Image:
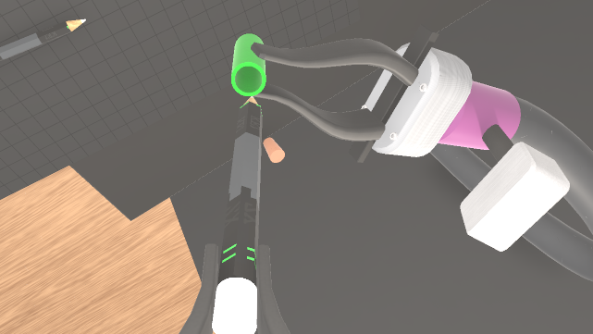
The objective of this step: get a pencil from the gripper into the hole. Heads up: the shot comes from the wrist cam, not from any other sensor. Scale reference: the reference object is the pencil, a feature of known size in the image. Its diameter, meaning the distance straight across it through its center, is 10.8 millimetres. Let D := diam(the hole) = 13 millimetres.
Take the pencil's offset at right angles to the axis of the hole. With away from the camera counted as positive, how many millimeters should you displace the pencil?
-3.8 mm
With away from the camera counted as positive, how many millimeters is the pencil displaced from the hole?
3.8 mm
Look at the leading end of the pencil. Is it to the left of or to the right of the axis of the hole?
right
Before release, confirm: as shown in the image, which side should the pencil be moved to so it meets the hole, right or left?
Left
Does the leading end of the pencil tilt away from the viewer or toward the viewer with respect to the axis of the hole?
toward
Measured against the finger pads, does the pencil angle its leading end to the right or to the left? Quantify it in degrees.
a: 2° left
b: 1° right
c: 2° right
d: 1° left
c
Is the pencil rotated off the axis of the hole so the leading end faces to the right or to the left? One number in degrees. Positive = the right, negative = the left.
1
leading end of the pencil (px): (251, 97)
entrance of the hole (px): (248, 79)
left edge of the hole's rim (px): (234, 79)
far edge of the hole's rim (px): (248, 92)
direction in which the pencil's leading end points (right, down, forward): [-0.01, -0.63, 0.78]
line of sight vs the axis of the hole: 20°
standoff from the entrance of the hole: 11.4 mm
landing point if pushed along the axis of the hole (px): (252, 87)
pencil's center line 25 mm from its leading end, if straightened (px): (251, 120)
